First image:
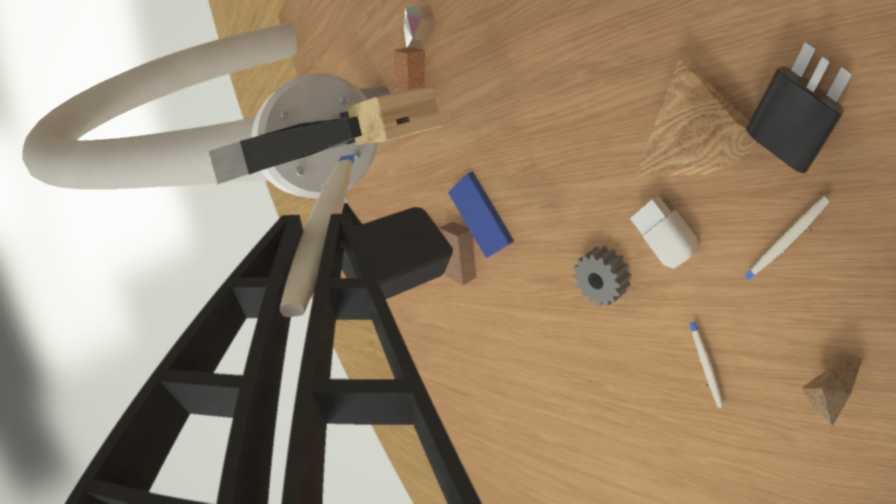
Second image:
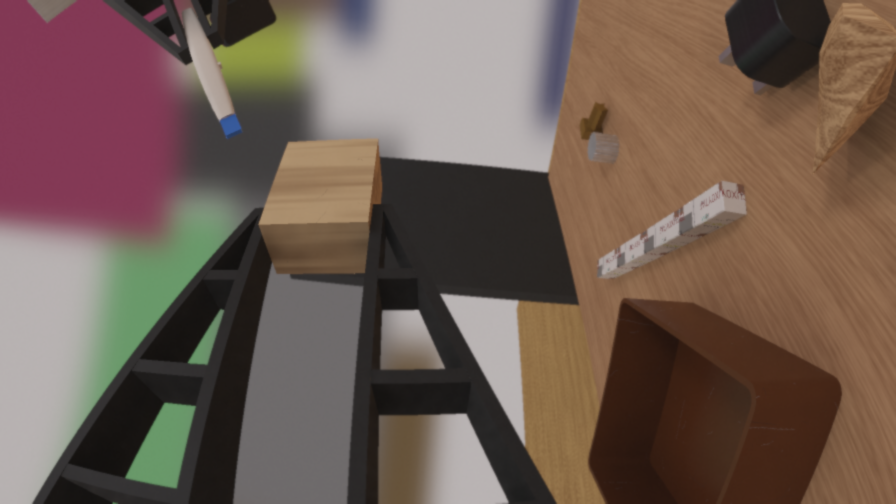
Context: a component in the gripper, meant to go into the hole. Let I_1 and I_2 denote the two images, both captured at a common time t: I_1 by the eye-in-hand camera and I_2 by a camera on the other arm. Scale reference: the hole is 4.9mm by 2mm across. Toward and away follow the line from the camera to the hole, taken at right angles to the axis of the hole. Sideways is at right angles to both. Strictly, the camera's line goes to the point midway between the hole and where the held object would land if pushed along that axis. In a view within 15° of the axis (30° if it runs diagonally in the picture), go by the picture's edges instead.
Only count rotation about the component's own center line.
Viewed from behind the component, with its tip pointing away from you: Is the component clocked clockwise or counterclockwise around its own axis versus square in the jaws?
counterclockwise
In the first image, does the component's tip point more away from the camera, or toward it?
away
